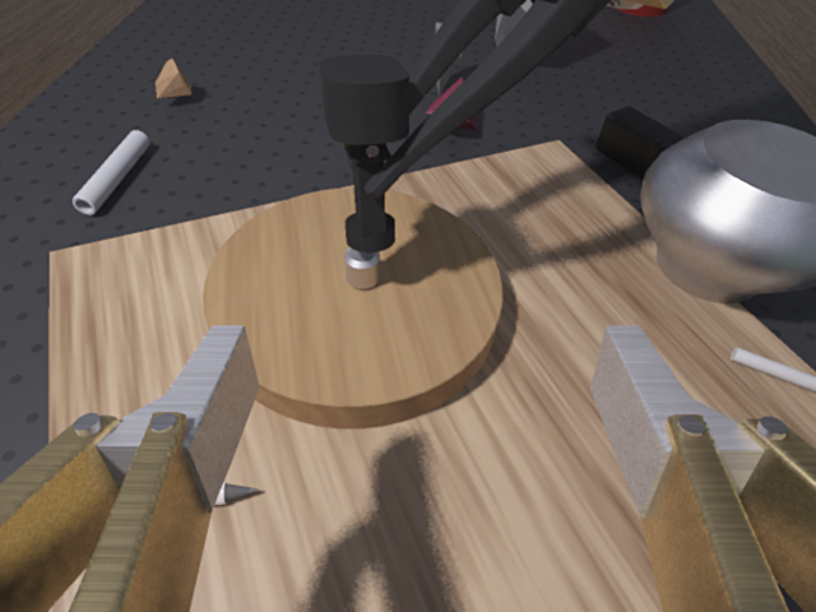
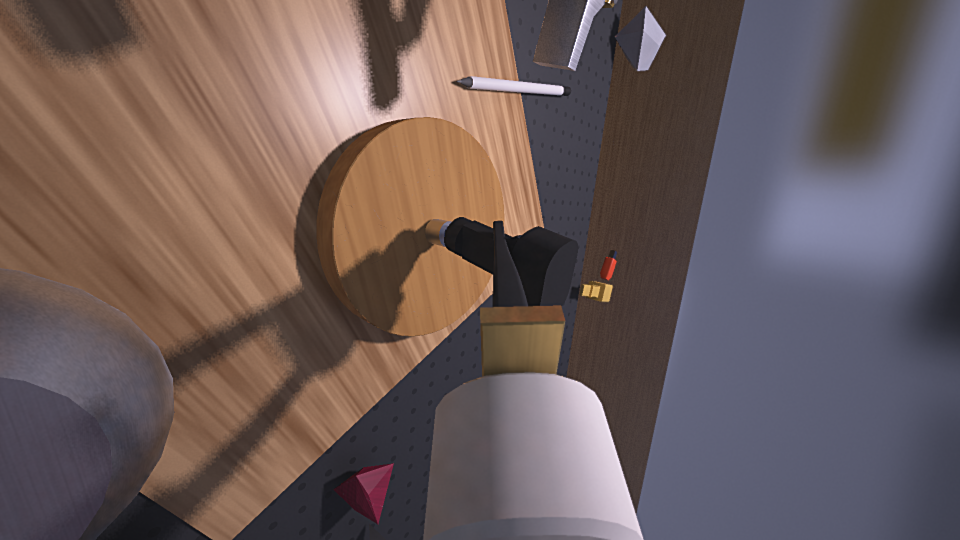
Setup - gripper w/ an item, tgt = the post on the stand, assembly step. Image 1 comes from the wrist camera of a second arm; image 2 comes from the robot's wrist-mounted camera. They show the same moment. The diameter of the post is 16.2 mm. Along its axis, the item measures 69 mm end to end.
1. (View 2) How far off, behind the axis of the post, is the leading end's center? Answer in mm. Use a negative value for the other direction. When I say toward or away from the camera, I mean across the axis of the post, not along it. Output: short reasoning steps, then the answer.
View 2: leading end at (457, 234), post at (451, 234)
View 1: leading end at (370, 240), post at (362, 252)
Let g be the gap along the axis, d the offset away from view 2's camera, and s the offset downward in view 2
s ≈ -1.1 mm
In view 2 it looks 3.3 mm out along the axis: 0.69 g + 0.72 d = 3.3
In view 1 it looks 3.9 mm across the axis (right is positive): -0.95 d + 0.32 s = 3.9
Solving: g = 9.5 mm, d = -4.5 mm
=> -4.5
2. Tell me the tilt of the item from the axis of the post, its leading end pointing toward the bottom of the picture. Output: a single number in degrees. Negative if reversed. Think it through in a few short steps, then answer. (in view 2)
Leading end at (457, 234)
50 mm back along its center line: (525, 267)
If it were straight, that would be at (526, 248)
The difference has a component of 19.3 px toward the bottom of the picture
At about 1.99 px/mm, that's 19.3 / 1.99 = 9.7 mm
Its tail end leans asin(9.7 / 50) = 11° that way, so its leading end points toward the top of the picture
=> -11
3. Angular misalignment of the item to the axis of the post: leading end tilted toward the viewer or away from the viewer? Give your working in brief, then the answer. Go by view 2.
If it were straight, the item would be seen about 45° from end-on
It's seen about 51° from end-on
Its tail end leans 51 - 45 = 6° away from the viewer, so its leading end points toward the viewer
=> toward
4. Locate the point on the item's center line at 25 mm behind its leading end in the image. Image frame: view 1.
(368, 186)
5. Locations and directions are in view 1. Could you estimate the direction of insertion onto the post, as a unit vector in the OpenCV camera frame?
[-0.05, 0.65, 0.76]
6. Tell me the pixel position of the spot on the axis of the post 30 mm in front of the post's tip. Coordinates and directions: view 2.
(487, 242)
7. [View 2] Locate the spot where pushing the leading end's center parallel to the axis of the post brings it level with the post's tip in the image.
(446, 232)
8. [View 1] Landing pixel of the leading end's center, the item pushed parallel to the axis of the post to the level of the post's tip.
(371, 256)
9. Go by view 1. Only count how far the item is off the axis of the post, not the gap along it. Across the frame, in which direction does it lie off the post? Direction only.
right
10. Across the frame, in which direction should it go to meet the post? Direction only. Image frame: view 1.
left
